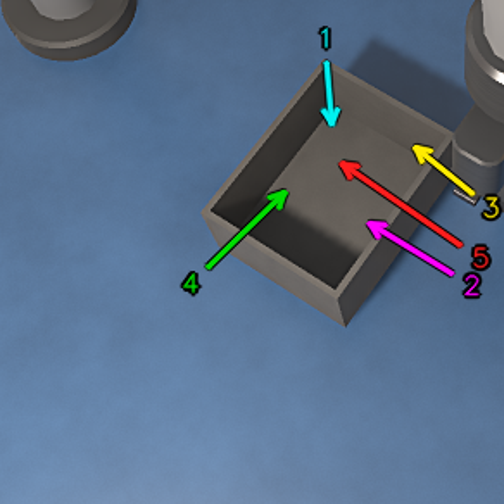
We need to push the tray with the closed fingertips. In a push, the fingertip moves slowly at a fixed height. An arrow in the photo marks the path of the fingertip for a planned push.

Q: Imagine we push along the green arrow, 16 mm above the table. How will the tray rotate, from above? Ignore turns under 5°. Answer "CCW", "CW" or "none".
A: CW
